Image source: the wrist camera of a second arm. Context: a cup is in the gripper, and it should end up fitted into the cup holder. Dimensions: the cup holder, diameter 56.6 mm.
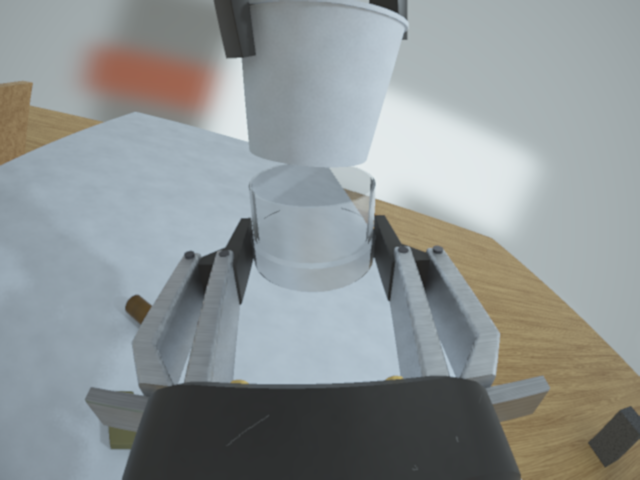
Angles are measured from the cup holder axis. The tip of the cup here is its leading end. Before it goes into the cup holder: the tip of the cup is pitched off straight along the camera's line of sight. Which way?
Toward the lens
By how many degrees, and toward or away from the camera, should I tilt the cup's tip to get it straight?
4.5 degrees, away from the camera.
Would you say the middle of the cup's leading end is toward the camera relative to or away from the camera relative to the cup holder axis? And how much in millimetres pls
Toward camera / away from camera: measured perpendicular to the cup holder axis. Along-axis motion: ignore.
2.4 mm away
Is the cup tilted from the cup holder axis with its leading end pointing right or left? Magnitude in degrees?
6.2° left
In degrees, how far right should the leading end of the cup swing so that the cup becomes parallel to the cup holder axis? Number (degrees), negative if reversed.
+6.2
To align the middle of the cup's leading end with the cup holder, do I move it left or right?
Right
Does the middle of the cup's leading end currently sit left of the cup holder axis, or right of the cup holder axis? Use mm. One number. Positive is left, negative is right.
+1.6
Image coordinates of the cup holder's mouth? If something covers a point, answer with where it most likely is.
x=312, y=180
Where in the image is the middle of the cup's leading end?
x=308, y=151
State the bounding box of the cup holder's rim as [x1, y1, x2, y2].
[251, 161, 373, 206]
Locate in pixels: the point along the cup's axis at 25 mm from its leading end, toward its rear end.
x=313, y=97
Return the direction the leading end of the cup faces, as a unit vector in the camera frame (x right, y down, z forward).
[-0.10, 0.90, 0.42]
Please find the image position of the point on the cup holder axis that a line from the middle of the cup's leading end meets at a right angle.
x=311, y=153
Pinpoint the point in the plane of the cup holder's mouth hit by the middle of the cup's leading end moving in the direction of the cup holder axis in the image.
x=308, y=178
